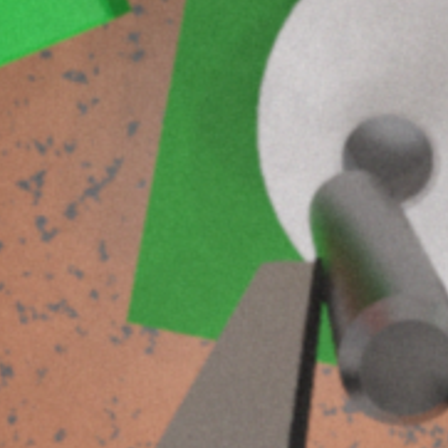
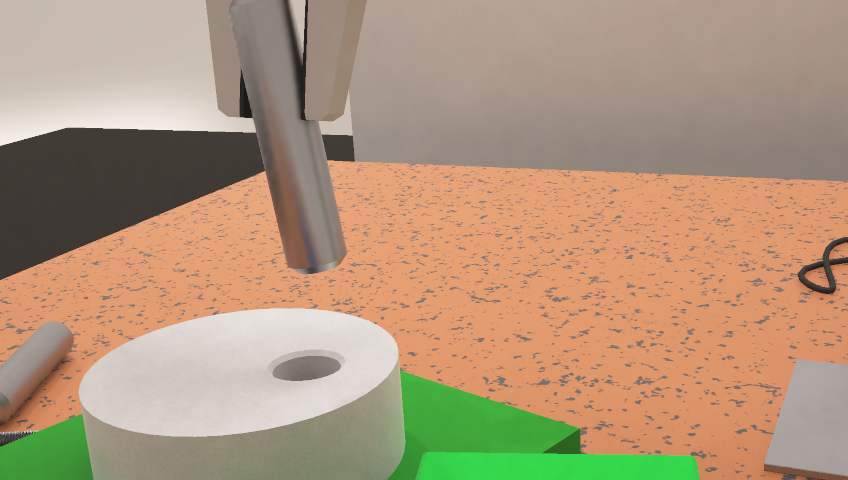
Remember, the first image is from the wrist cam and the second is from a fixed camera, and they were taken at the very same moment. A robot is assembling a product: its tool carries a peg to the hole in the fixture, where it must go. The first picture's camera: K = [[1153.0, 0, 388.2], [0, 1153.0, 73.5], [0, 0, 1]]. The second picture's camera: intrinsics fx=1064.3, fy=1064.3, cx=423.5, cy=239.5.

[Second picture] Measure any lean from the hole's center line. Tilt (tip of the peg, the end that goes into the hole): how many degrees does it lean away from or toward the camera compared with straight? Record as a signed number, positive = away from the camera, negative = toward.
-4°

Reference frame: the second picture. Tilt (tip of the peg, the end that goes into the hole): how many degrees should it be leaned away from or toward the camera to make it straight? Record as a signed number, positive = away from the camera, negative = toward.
4°

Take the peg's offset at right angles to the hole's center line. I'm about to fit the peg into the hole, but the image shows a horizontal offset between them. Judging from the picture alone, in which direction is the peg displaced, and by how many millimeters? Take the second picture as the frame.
Right, 5.3 mm.

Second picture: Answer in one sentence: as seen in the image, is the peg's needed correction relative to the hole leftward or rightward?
Its needed correction is leftward.

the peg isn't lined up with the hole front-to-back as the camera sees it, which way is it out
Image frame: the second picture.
forward, toward the camera

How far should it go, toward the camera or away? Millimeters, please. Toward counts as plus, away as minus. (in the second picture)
-1.3 mm
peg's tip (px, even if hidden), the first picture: [352, 212]
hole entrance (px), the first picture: [387, 162]
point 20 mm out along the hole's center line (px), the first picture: [385, 190]
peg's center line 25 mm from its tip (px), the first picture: [369, 258]
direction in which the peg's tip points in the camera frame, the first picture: [-0.12, -0.13, 0.98]
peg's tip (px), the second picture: [319, 267]
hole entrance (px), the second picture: [306, 364]
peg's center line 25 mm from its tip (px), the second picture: [295, 163]
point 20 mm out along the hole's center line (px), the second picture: [298, 286]
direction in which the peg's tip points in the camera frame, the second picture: [0.19, 0.95, 0.23]
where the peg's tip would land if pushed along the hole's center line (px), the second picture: [328, 364]
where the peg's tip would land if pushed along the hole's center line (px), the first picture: [359, 174]

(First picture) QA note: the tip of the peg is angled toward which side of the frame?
Left
